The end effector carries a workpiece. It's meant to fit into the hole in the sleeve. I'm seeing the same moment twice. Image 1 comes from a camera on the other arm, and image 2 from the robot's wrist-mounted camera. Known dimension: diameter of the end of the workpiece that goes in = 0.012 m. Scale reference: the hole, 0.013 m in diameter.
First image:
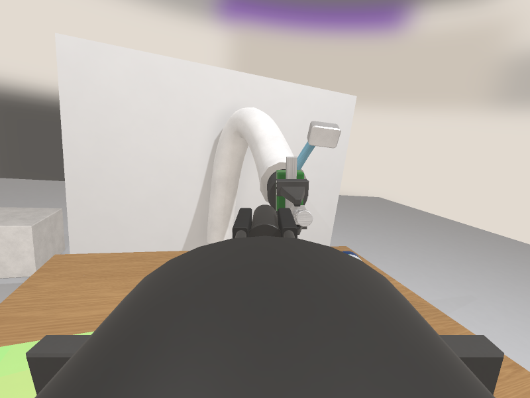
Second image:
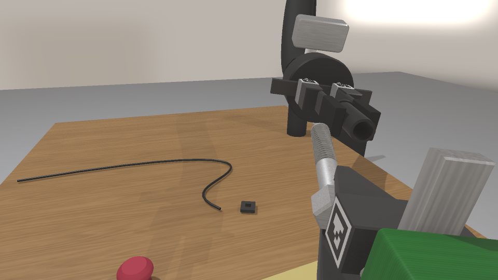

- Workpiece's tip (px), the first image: (304,218)
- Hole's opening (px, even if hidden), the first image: (264,215)
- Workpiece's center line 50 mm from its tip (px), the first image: (299,215)
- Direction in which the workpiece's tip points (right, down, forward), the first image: [-0.06, -0.02, -1.00]
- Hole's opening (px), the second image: (363,131)
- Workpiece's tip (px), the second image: (319,130)
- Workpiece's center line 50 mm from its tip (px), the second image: (330,185)
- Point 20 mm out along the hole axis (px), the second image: (375,142)
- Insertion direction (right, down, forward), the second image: [0.00, -0.38, 0.93]
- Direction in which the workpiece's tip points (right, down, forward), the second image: [0.09, -0.59, 0.80]
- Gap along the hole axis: 2 mm
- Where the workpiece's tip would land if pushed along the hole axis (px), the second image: (319,129)
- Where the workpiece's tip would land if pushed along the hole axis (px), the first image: (305,219)
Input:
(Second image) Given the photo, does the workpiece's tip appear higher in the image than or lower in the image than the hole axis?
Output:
Higher
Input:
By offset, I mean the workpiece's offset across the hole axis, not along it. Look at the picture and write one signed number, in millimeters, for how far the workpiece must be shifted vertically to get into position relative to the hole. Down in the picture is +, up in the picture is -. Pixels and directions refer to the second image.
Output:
+1 mm
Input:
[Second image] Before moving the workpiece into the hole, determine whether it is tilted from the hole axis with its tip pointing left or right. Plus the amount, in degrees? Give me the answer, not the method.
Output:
Right, 5°
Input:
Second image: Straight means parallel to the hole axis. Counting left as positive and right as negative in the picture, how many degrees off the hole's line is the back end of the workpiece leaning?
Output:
5°
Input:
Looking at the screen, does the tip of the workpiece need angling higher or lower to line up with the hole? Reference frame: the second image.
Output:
Lower
